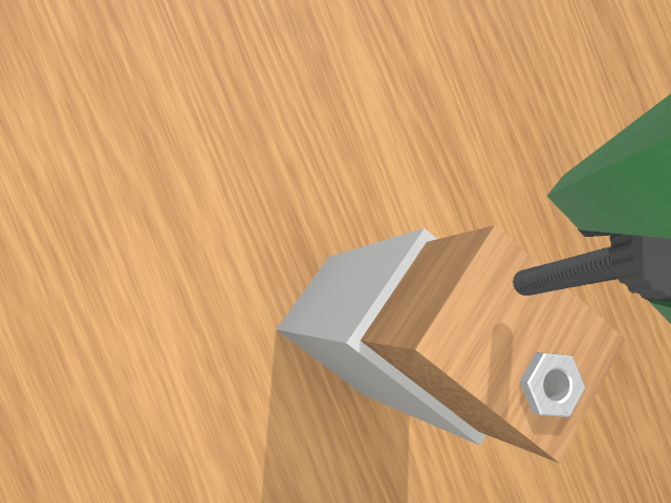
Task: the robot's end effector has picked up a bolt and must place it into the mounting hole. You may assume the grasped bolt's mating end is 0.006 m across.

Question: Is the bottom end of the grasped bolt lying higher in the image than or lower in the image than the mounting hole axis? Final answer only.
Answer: Higher

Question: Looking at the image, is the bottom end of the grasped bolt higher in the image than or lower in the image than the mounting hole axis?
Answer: Higher

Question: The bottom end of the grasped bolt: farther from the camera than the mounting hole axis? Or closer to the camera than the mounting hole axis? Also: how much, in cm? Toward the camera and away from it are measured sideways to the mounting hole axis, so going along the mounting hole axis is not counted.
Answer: Closer, 1.35 cm

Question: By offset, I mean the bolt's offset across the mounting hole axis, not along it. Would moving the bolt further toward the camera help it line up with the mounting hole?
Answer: No

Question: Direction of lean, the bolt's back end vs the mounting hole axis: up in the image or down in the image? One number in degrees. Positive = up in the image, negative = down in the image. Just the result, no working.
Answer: 4

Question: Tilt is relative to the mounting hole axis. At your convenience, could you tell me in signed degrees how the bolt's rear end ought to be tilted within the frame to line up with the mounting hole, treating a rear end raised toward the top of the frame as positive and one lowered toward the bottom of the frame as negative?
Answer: -4°

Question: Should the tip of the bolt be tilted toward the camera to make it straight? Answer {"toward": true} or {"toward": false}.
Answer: {"toward": true}

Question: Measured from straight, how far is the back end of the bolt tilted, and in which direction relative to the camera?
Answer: 6°, toward the camera

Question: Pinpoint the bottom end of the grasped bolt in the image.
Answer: (524, 283)

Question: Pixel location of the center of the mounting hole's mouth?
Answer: (558, 385)

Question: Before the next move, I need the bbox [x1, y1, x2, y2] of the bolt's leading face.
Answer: [512, 270, 535, 295]

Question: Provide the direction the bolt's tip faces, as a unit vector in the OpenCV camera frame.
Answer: [-0.21, 0.18, 0.96]

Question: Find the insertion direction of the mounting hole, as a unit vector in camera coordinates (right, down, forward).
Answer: [-0.30, 0.10, 0.95]

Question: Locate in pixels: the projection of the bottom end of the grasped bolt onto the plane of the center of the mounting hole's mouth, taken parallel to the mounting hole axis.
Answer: (512, 283)

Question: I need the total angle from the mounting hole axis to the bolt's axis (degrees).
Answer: 7°
